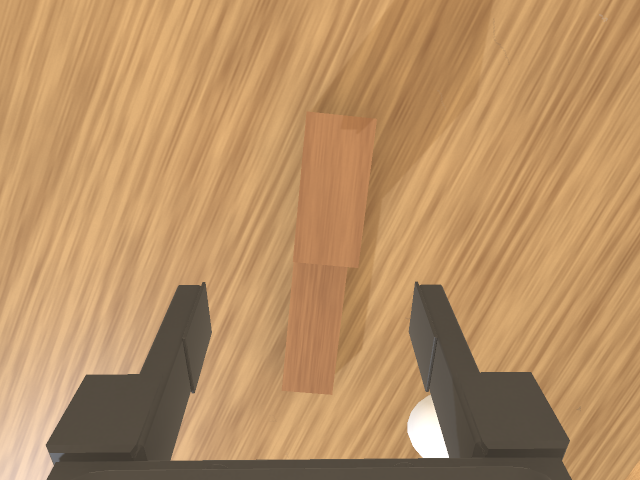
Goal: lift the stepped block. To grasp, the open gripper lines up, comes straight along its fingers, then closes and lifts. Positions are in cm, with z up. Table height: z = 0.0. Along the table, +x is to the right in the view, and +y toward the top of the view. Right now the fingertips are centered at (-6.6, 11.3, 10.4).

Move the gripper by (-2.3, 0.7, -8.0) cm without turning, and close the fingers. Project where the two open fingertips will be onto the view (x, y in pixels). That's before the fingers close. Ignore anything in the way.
(194, 230) and (327, 230)

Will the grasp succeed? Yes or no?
No
